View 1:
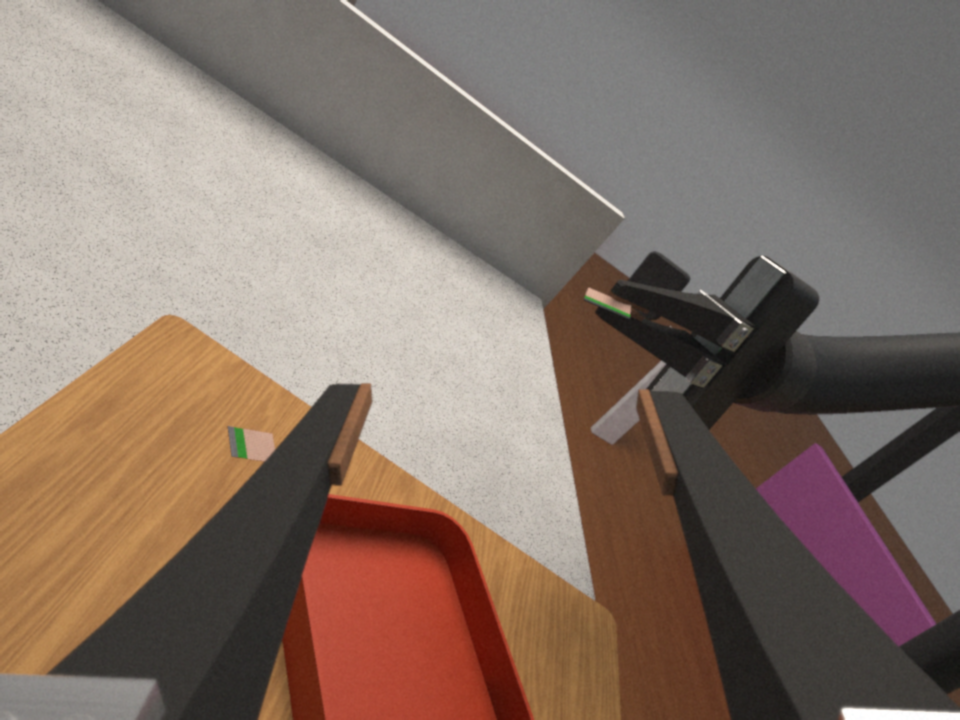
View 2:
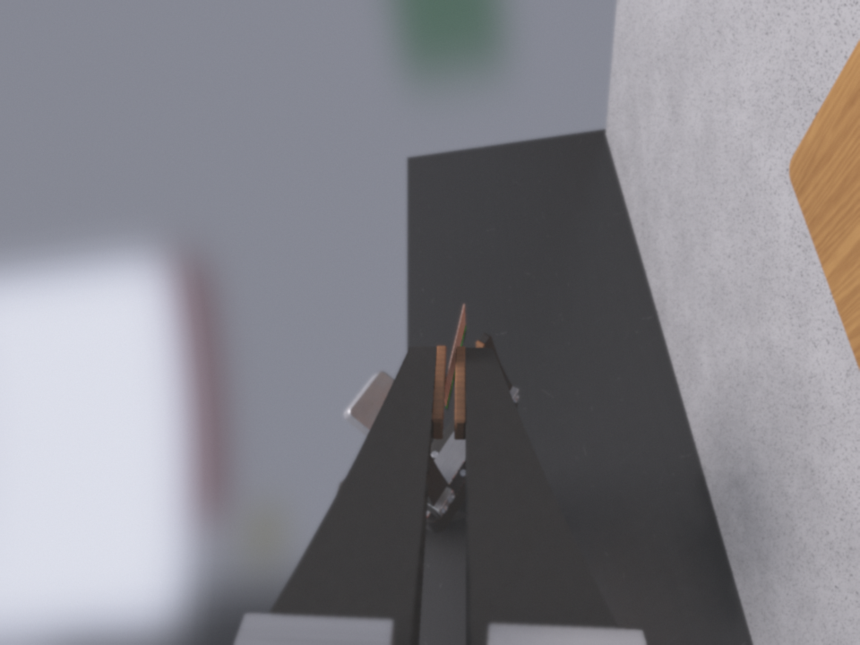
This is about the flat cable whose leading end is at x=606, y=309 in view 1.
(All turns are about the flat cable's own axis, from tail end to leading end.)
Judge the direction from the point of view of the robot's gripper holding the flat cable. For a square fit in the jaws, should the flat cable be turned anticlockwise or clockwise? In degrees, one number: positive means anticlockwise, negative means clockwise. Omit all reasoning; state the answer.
12

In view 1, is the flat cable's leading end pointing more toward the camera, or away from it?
Toward

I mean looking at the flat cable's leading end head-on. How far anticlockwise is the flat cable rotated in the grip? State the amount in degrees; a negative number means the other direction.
12
